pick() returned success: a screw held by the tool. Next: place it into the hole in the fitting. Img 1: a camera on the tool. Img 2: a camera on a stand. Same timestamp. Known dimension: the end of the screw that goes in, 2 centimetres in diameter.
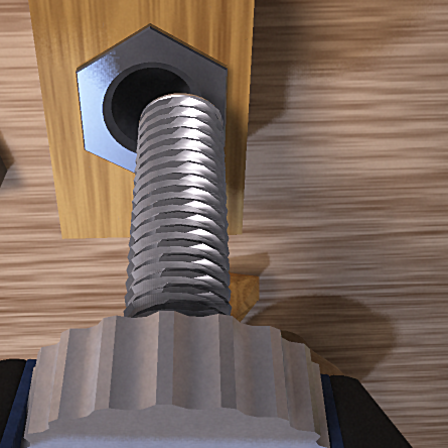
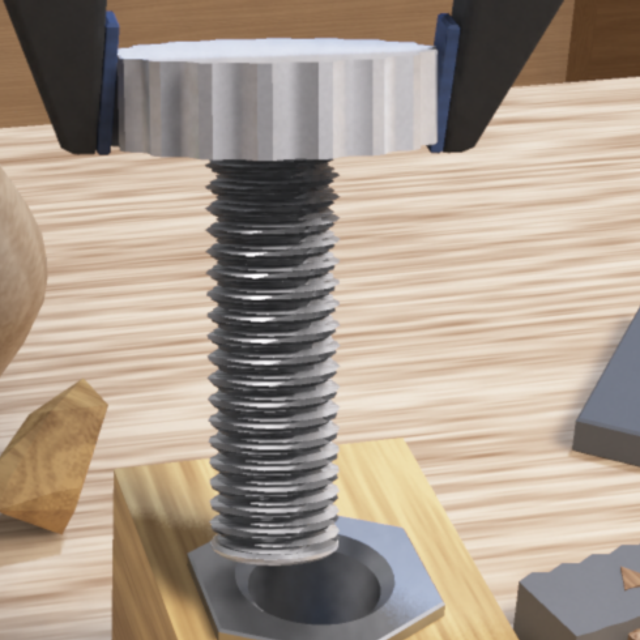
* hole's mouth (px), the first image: (153, 111)
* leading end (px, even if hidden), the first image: (180, 123)
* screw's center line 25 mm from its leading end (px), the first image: (179, 208)
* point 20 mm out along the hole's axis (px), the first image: (151, 149)
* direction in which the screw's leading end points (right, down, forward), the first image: [0.01, -0.79, 0.61]
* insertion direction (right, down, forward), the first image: [-0.03, -0.54, 0.84]
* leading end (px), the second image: (274, 548)
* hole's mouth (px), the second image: (314, 576)
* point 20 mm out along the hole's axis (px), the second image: (322, 467)
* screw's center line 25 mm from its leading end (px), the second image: (273, 386)
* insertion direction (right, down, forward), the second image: [-0.02, 0.86, 0.51]
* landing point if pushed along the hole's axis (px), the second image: (272, 579)
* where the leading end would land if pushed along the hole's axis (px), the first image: (180, 112)
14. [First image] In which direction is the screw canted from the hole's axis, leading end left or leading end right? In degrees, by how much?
2 degrees right
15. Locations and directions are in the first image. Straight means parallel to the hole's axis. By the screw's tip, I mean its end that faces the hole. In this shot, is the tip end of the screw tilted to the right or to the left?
It's tilted to the right.
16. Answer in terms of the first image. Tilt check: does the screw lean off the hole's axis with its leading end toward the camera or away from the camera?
toward
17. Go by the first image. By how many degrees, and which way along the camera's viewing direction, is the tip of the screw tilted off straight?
19° toward the camera
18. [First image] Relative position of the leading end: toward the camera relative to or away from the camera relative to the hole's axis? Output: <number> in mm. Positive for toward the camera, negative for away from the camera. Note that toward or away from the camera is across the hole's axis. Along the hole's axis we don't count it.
-0.4
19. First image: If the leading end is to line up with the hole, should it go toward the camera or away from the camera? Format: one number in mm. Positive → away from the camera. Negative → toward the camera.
-0.4
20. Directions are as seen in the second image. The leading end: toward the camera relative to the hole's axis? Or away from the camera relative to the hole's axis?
toward
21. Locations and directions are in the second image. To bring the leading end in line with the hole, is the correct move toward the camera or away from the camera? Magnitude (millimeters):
1.5 mm away
